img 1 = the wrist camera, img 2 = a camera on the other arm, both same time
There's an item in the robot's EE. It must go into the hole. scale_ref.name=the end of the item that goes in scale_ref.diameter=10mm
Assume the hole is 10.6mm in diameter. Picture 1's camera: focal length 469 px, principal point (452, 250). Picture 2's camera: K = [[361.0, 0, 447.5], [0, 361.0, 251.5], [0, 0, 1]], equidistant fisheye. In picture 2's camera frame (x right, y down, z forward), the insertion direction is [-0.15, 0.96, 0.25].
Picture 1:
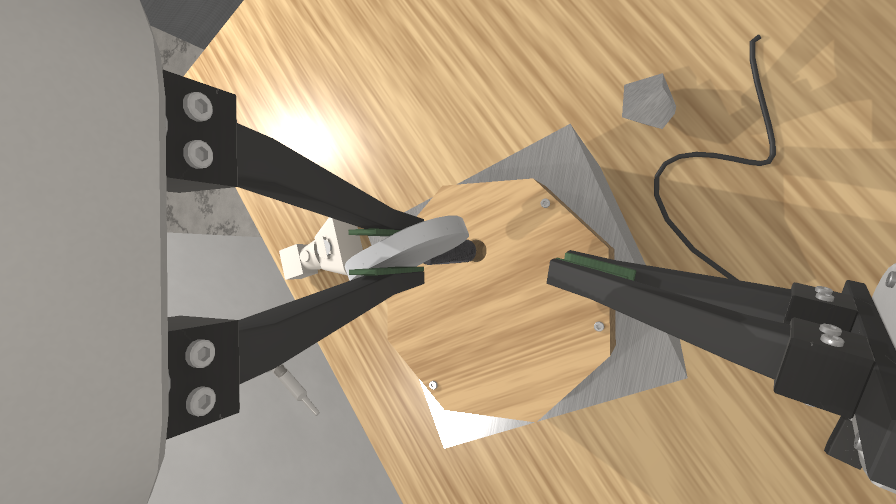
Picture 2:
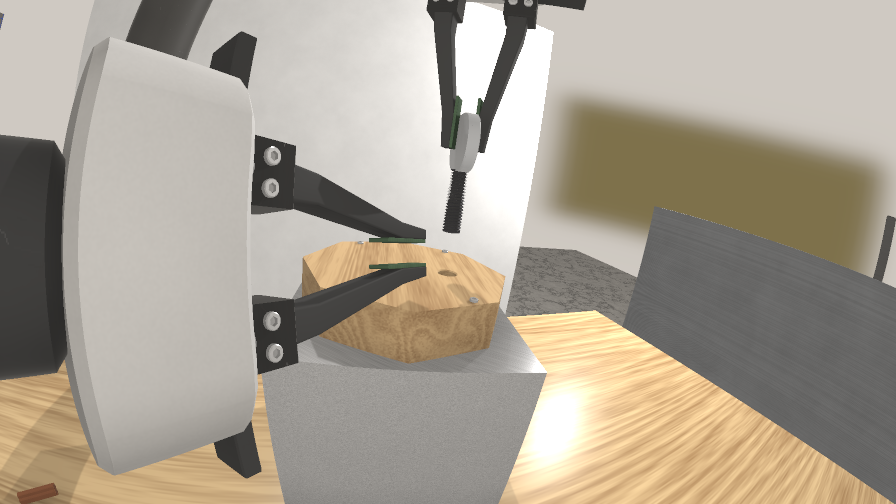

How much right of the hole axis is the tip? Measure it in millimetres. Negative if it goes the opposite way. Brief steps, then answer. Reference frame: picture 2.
Tip at (451, 231), hole at (447, 272)
Gap along the axis ≈ 24.5 mm
Pushed straight in, it lands at (444, 275)
Its miss has a component of 2.4 px left
Scale that way ≈ 1.8 px/mm
Offset = 2.4 / 1.8 = 1.3 mm
=> -1.3

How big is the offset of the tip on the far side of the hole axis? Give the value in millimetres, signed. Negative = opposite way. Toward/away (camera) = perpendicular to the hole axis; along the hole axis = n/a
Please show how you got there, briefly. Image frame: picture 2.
Picture 2: tip at (451, 231), hole at (447, 272)
Picture 1: tip at (466, 250), hole at (475, 250)
Let g be the gap along the axis, d the offset away from picture 2's camera, and s the offset to the right in picture 2
s ≈ -1.4 mm
In picture 2 it looks 21.9 mm out along the axis: 0.95 g + 0.3 d = 21.9
In picture 1 it looks 4.0 mm out along the axis: 0.36 g + 0.91 d + 0.21 s = 4.0
Solving: g = 24.6 mm, d = -5.0 mm
=> -5.0

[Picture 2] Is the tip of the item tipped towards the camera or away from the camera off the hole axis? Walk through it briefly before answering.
If it were straight, the item would be seen about 79° from end-on
It's seen about 81° from end-on
Its back end leans 81 - 79 = 2° away from the camera, so its tip points towards the camera
=> towards

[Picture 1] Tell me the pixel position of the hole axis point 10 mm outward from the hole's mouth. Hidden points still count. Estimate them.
(467, 250)

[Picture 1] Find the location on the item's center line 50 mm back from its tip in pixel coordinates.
(402, 251)

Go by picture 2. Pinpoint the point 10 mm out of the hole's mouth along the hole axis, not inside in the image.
(449, 255)

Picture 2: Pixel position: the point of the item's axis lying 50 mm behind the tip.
(464, 138)

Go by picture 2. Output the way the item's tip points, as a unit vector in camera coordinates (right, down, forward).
[-0.14, 0.97, 0.21]

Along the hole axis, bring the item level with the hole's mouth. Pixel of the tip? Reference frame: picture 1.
(486, 251)
